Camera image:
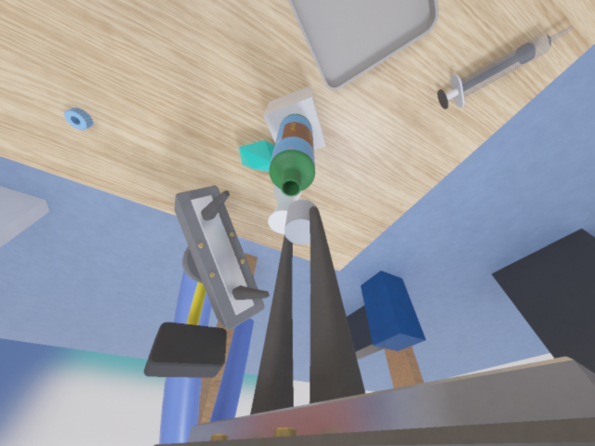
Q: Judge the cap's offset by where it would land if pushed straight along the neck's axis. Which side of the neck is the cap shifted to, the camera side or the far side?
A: The far side, 2.4 mm.

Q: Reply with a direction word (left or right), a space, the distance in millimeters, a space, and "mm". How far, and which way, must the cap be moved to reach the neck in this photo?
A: left 8.6 mm

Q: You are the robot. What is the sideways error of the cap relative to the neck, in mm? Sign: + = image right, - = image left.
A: +8.6 mm
